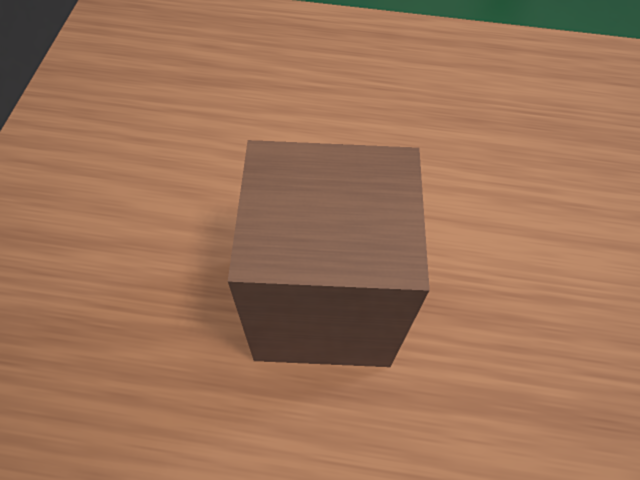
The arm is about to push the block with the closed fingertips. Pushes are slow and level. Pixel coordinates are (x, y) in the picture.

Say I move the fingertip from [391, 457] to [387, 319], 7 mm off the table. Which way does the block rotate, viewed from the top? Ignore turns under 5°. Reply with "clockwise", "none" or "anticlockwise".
anticlockwise
